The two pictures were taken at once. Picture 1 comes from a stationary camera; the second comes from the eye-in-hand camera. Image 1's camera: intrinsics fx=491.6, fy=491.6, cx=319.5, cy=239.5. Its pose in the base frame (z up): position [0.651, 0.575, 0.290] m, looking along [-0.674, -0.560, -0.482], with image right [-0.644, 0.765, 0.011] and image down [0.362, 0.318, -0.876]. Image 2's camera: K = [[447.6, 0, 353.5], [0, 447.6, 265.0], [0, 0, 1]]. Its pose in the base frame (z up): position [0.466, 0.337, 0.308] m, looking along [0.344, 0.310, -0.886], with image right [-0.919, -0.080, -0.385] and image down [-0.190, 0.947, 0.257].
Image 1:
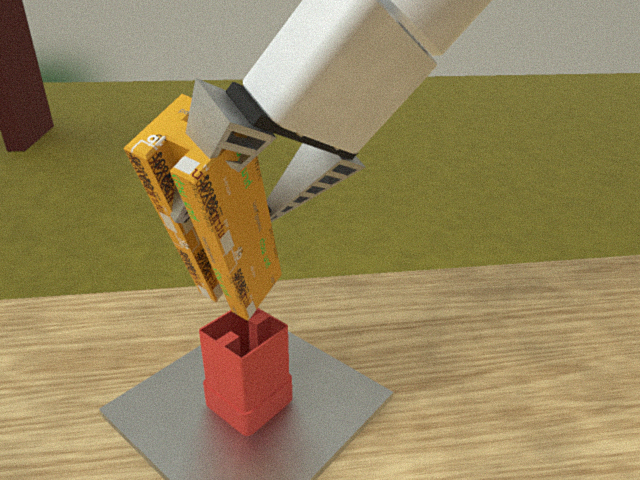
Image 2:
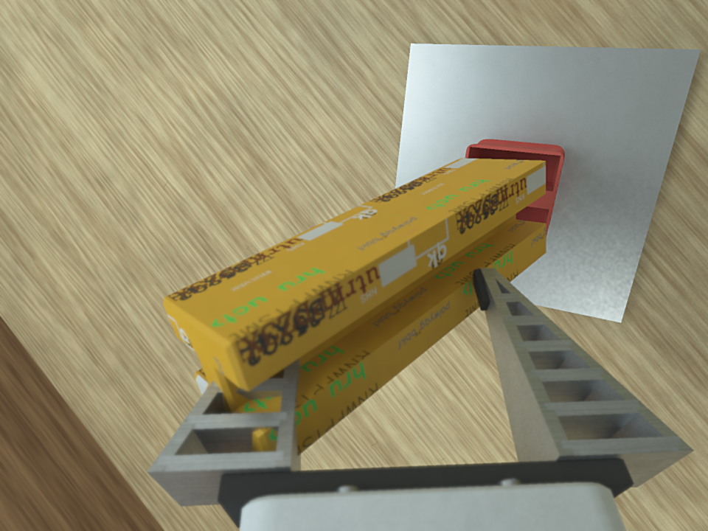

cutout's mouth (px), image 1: (243, 328)
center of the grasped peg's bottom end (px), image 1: (241, 284)
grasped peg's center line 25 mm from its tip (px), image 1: (234, 265)
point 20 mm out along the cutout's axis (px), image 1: (241, 304)
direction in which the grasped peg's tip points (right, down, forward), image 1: [0.03, 0.54, 0.84]
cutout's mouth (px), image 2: (505, 194)
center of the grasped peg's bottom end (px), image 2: (503, 203)
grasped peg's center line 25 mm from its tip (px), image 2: (469, 224)
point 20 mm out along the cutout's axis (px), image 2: (501, 199)
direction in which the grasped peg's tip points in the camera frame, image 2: [0.72, -0.41, 0.56]
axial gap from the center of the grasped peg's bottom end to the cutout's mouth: 34.5 mm
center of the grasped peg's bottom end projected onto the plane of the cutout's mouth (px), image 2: (509, 193)
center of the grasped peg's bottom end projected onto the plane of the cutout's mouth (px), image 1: (245, 326)
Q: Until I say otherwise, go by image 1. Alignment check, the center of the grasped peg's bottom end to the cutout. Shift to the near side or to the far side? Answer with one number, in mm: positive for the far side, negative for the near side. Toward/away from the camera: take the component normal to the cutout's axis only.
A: -1.6
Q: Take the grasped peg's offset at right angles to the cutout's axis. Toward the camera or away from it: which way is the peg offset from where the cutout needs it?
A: Away
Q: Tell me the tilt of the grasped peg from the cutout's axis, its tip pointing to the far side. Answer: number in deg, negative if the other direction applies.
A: 28
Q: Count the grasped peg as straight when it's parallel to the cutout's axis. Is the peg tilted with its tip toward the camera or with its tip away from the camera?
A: It's tilted 28° with its tip away from the camera.
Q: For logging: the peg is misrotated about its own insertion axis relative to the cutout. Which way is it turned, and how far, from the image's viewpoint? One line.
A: counterclockwise 9 degrees
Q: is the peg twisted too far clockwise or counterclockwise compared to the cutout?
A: counterclockwise
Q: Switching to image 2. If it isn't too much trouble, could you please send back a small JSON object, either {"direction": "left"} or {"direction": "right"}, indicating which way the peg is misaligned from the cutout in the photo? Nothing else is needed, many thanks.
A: {"direction": "right"}
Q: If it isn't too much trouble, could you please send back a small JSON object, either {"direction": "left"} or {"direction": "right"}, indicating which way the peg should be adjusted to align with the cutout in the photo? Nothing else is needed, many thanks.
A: {"direction": "left"}
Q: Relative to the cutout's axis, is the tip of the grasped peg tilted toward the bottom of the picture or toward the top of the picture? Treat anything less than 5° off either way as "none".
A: up
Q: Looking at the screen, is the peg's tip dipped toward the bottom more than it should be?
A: No
